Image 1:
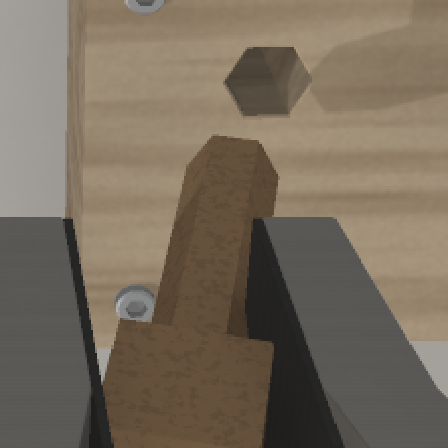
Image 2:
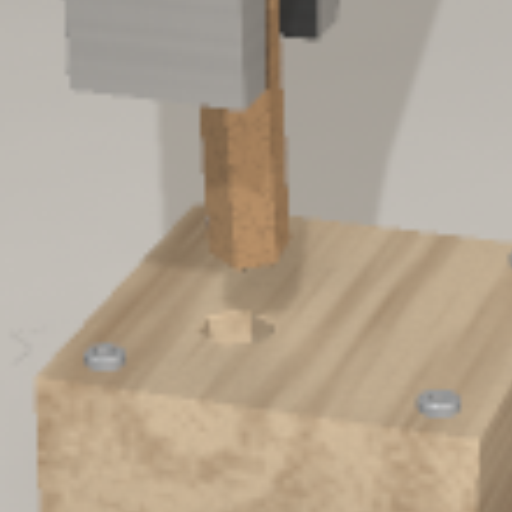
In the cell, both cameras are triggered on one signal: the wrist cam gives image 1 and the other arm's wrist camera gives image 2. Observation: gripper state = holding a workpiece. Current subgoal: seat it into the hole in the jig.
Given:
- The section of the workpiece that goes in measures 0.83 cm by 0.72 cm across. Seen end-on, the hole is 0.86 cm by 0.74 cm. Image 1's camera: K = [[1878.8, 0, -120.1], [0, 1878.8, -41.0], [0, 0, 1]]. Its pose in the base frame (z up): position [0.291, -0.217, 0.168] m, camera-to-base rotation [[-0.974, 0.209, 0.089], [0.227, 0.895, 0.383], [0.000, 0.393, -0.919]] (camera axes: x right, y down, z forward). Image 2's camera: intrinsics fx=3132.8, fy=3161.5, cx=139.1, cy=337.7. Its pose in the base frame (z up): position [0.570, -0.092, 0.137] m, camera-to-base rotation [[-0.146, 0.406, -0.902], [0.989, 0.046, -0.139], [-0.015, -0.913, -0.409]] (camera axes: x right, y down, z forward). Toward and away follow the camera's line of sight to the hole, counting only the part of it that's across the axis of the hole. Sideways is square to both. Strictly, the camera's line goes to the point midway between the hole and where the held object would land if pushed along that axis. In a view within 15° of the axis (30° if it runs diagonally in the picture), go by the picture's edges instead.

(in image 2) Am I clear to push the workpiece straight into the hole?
Not yet. Swing the workpiece's tail end 3° to the right and 15° further from the camera, pivoting on its leading end. Move the workpiece 1 mm to the left and 6 mm further from the camera. Then guide it straight in.
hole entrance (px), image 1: (269, 82)
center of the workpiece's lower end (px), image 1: (233, 169)
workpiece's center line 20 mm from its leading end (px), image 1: (209, 293)
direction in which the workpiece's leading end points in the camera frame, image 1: [0.26, -0.42, 0.87]
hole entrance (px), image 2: (237, 327)
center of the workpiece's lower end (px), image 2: (249, 247)
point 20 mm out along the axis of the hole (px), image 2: (237, 146)
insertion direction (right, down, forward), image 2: [0.01, 0.91, 0.41]
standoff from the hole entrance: 11 mm
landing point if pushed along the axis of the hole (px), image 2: (249, 351)
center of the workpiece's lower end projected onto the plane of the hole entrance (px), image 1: (213, 111)
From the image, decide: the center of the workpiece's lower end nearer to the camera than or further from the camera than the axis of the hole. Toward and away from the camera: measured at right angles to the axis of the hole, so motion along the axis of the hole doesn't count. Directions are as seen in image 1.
further
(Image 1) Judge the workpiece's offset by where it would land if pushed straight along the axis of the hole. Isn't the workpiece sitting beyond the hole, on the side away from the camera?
Yes
